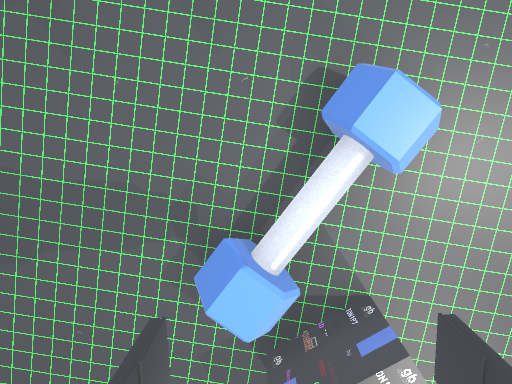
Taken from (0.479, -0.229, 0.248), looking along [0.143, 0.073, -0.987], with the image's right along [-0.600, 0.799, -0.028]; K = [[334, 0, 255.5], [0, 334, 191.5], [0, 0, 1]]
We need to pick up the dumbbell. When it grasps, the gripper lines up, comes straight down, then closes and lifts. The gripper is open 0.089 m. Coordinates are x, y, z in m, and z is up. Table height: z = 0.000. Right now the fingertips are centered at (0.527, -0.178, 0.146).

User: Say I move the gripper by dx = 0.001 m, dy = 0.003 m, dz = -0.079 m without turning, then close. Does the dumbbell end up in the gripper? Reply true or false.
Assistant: false

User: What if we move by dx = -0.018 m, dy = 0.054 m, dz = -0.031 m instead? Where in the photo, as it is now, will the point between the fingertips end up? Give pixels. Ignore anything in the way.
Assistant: (418, 344)

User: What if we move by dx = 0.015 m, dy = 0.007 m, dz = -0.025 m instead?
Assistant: (284, 347)

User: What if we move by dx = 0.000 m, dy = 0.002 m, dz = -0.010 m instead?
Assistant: (301, 333)
